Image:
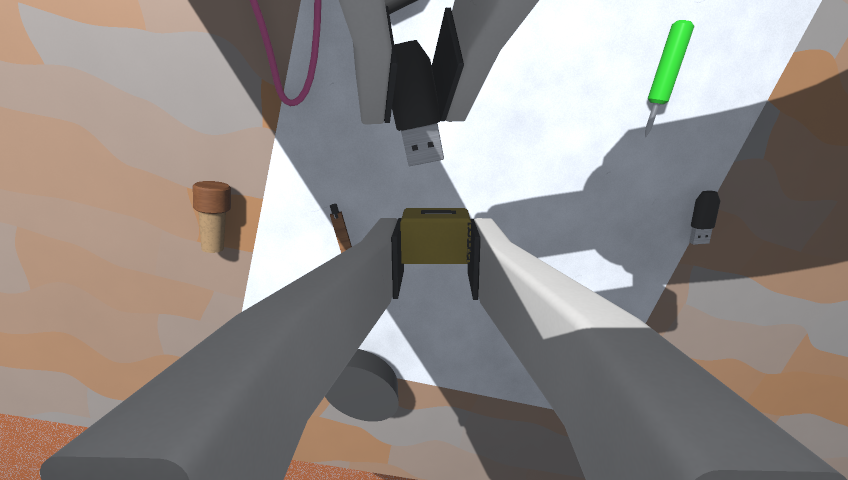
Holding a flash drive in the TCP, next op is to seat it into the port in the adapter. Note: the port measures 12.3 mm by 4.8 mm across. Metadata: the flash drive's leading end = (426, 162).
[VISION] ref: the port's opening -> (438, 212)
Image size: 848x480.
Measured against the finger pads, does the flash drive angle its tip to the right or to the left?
Right
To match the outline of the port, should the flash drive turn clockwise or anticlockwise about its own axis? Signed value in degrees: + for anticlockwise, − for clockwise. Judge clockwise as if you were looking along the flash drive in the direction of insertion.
1
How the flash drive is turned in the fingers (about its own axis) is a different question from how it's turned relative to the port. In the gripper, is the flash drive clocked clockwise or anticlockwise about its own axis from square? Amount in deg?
Clockwise, 16°
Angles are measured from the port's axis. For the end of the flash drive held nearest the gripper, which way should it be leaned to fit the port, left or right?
right
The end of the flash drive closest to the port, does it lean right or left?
It leans right.
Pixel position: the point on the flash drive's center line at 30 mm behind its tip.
(407, 67)
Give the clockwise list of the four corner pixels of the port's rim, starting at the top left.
(421, 210), (455, 210), (456, 214), (420, 213)
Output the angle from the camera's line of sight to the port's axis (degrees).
74°
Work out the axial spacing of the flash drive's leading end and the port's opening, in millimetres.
17.5 mm
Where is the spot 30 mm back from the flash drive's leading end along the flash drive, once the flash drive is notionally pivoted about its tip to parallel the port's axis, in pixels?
(426, 65)
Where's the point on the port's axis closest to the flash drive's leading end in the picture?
(438, 162)
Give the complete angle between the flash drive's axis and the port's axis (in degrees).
11°
